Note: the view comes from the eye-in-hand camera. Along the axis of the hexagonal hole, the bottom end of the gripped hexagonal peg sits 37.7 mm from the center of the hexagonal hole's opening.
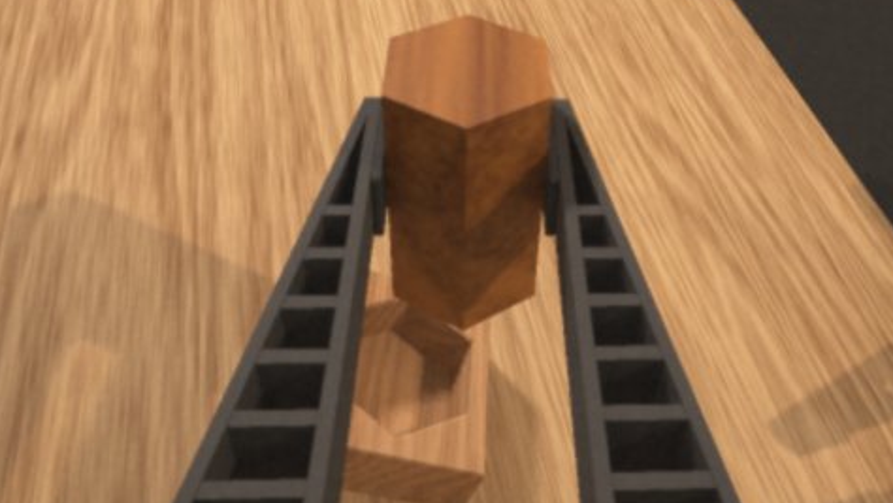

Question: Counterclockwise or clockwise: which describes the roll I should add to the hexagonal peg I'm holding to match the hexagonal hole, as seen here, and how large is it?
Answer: Clockwise, 2°.
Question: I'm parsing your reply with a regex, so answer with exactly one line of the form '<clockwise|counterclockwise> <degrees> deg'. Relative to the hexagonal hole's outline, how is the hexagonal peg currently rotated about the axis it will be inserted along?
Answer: counterclockwise 2 deg
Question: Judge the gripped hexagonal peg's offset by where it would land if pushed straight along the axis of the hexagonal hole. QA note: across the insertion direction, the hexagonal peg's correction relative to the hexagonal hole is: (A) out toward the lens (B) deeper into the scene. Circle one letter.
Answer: B
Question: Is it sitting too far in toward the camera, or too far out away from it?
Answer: Too far in toward the camera
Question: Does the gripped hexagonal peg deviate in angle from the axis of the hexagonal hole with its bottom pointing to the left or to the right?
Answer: Right
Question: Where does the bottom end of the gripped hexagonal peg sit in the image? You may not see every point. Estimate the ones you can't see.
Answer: (464, 263)
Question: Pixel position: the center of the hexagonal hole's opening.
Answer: (406, 360)
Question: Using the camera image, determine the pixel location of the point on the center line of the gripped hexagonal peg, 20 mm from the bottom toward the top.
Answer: (465, 192)
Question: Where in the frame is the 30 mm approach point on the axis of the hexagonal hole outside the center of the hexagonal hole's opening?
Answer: (450, 280)
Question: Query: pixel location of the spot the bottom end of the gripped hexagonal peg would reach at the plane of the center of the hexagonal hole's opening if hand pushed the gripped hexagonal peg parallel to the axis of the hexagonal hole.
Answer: (407, 367)
